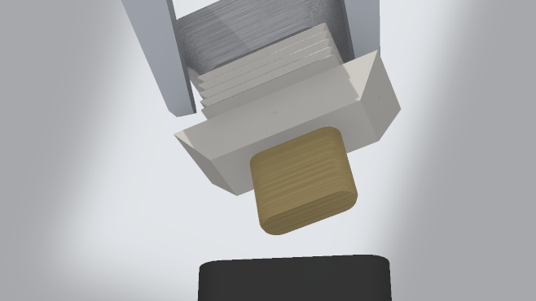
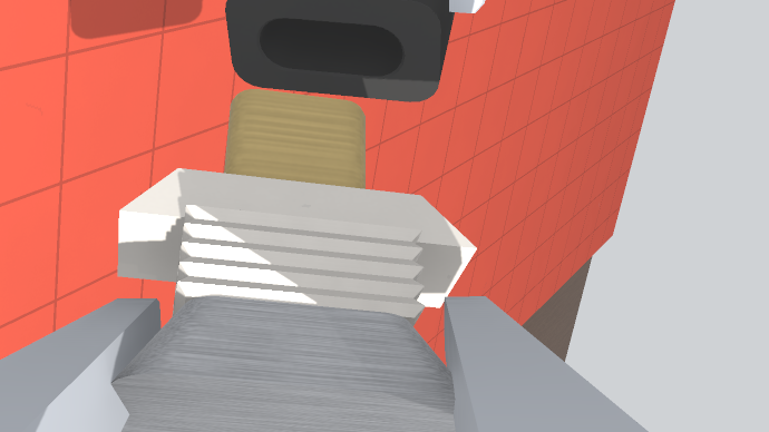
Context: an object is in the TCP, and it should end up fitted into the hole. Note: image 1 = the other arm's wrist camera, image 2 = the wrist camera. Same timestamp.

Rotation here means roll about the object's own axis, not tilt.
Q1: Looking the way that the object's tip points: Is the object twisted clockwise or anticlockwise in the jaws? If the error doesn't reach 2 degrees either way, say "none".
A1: Clockwise
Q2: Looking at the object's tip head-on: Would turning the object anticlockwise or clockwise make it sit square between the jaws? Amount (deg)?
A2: Clockwise, 14 degrees
